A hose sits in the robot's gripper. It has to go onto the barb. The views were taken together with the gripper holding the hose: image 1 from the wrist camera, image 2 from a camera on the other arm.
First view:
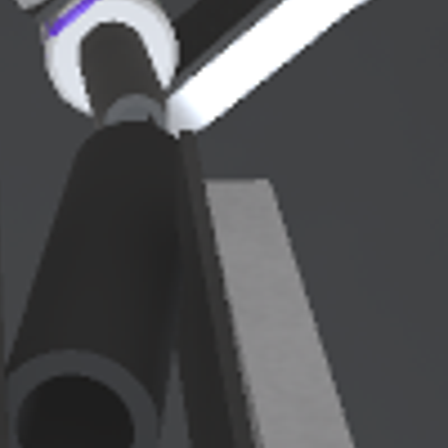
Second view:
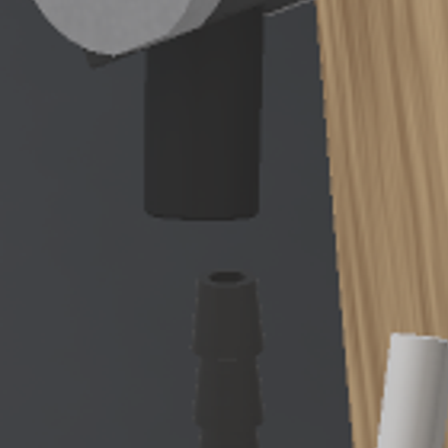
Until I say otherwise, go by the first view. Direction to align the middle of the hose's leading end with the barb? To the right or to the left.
right
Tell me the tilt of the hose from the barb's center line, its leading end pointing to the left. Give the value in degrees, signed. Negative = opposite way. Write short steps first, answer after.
Leading end at [134, 180]
30 mm back along its center line: [91, 360]
If it were straight, that would be at [177, 322]
The difference has a component of 93.7 px to the left
At about 17.85 px/mm, that's 93.7 / 17.85 = 5.2 mm
Its rear end leans asin(5.2 / 30) = 10° that way, so its leading end points to the right
=> -10
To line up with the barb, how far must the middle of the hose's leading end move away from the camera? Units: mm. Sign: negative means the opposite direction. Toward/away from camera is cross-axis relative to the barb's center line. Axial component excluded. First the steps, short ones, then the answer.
The first view: leading end at [134, 180], barb at [135, 125]
The second view: leading end at [200, 214], barb at [227, 277]
Let g be the gap along the axis, d the offset away from the first view's camera, and s the offset to the right in the first view
s ≈ -1.3 mm
In the first view it looks 3.6 mm out along the axis: 0.25 g + 0.97 d + 0.02 s = 3.6
In the second view it looks 4.8 mm out along the axis: 0.95 g + 0.11 d - 0.3 s = 4.8
Solving: g = 4.3 mm, d = 2.6 mm
=> -2.6
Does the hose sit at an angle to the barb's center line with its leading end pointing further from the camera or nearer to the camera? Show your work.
Leading end at [134, 180]
30 mm back along its center line: [91, 360]
If it were straight, that would be at [177, 322]
The difference has a component of 13.8 px further from the camera
At about 17.18 px/mm, that's 13.8 / 17.18 = 0.8 mm
Its rear end leans asin(0.8 / 30) = 2° that way, so its leading end points nearer to the camera
=> nearer
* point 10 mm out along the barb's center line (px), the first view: [147, 161]
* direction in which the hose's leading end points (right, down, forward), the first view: [0.16, -0.22, 0.96]
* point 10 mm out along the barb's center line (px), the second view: [225, 149]
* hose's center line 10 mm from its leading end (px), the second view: [203, 81]
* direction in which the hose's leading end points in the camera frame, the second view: [-0.01, 0.97, 0.25]
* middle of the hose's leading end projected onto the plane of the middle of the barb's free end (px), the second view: [201, 269]
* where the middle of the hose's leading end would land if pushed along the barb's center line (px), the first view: [129, 163]
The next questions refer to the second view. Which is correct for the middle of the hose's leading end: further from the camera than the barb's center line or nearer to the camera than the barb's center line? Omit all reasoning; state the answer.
further
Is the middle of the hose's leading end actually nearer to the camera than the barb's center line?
no
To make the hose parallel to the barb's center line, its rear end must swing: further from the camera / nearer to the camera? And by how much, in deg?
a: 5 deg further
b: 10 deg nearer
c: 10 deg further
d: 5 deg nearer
b
